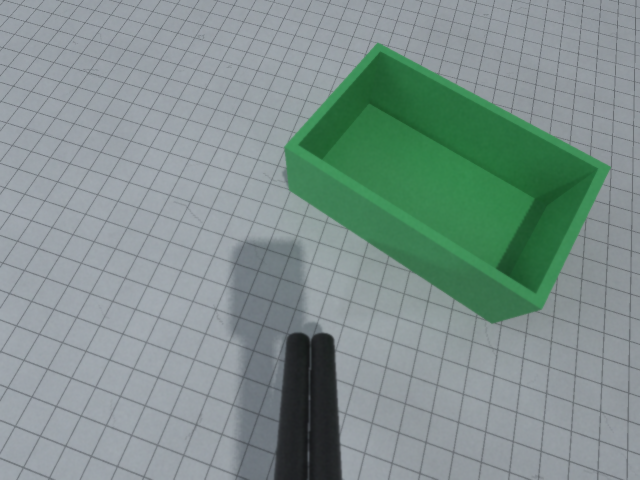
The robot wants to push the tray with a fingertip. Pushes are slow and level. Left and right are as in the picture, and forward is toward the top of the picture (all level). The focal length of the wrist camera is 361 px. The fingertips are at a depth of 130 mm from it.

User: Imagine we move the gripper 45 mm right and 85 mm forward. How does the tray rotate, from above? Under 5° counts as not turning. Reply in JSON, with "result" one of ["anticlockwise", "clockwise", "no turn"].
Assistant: {"result": "clockwise"}
